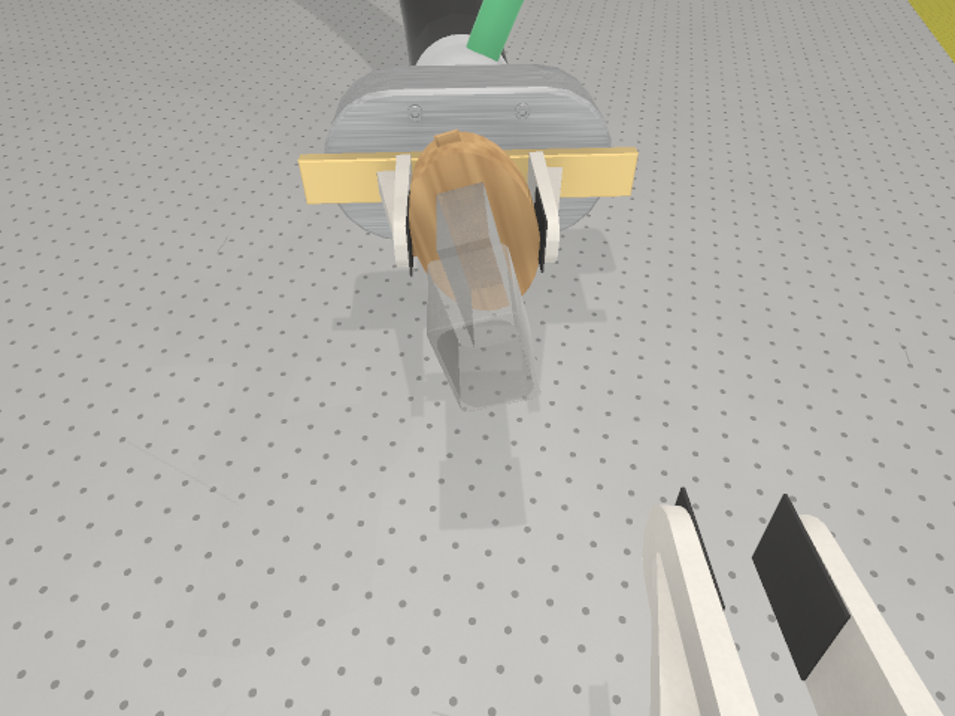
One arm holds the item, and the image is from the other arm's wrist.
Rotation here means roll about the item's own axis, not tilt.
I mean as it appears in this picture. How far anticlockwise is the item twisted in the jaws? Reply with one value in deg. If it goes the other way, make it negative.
15
